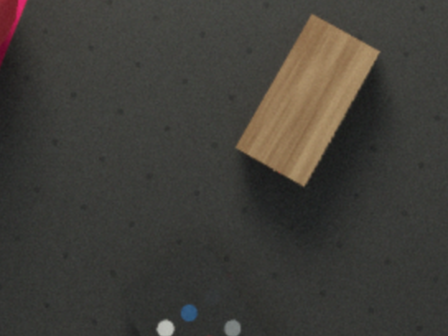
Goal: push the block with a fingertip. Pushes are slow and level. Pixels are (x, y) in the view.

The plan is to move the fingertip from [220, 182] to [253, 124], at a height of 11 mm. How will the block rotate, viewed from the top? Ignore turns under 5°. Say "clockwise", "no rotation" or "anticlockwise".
clockwise

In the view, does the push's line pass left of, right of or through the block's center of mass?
Left of it

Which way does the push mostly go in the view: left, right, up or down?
up
